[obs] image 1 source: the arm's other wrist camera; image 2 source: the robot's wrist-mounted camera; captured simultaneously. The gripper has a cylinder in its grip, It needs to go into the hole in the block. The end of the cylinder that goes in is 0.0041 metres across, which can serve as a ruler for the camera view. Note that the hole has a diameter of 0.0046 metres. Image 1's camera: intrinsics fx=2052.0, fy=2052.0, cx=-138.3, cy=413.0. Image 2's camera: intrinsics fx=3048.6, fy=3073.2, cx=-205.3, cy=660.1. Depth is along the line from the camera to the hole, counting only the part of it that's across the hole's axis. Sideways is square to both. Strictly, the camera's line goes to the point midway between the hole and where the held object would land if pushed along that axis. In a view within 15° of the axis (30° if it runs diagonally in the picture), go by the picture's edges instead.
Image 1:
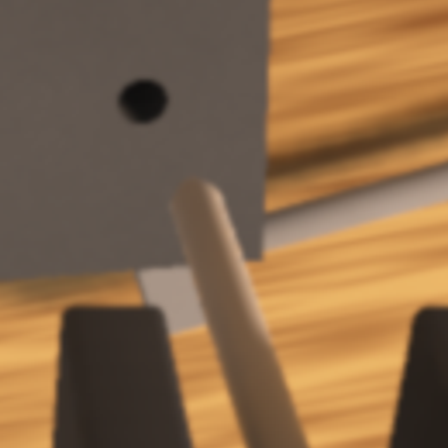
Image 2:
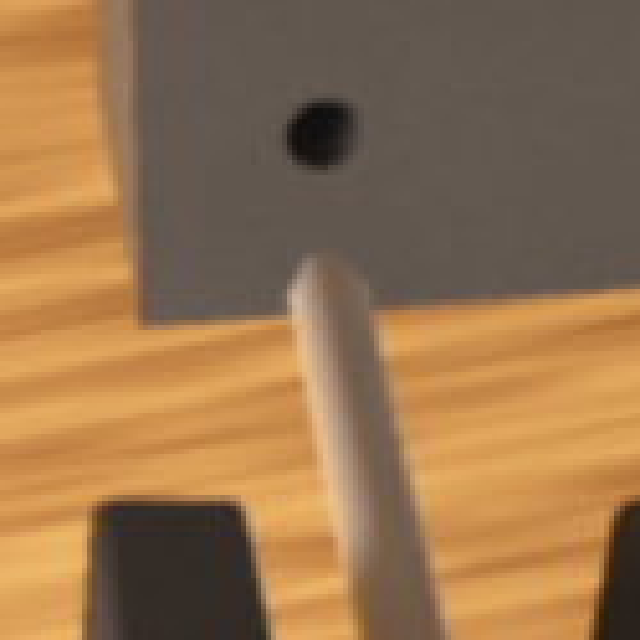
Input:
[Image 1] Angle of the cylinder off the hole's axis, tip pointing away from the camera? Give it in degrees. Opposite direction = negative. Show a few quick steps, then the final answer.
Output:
If it were straight, the cylinder would be seen about 31° from end-on
It's seen about 28° from end-on
Its tail end leans 31 - 28 = 3° toward the camera, so its tip points away from the camera
Answer: 3
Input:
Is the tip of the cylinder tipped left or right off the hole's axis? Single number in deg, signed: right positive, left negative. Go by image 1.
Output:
-2
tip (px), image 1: (191, 190)
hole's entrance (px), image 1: (142, 101)
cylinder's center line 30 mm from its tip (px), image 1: (255, 383)
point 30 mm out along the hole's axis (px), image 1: (185, 284)
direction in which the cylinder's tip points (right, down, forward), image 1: [-0.02, -0.54, 0.84]
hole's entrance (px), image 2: (323, 134)
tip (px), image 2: (322, 270)
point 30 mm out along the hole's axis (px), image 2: (405, 402)
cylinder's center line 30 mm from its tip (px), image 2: (397, 615)
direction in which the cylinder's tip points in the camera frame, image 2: [0.02, -0.64, 0.77]
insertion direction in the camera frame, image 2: [0.00, -0.59, 0.81]
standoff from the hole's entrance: 16.0 mm
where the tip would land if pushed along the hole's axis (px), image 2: (284, 137)
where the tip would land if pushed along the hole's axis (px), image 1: (168, 100)
